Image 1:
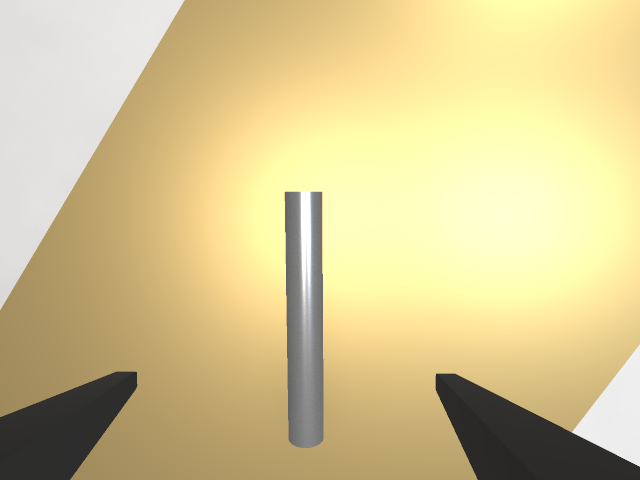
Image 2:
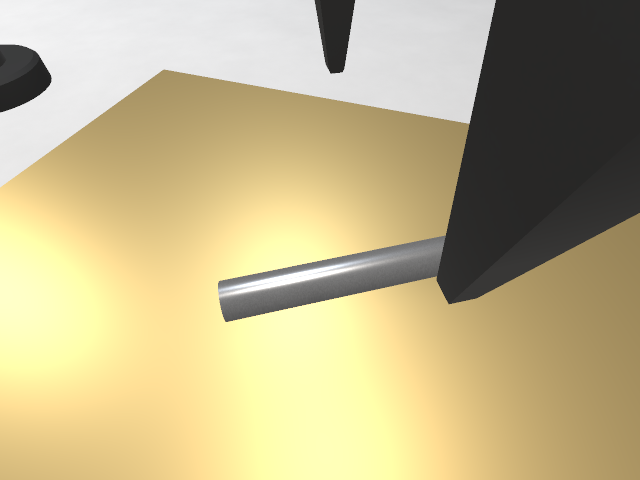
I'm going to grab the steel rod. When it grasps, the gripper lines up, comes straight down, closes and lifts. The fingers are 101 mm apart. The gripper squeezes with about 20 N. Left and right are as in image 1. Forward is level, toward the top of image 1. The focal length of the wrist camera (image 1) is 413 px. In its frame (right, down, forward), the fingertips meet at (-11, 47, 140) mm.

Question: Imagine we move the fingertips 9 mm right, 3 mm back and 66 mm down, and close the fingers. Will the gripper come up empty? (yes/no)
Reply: yes
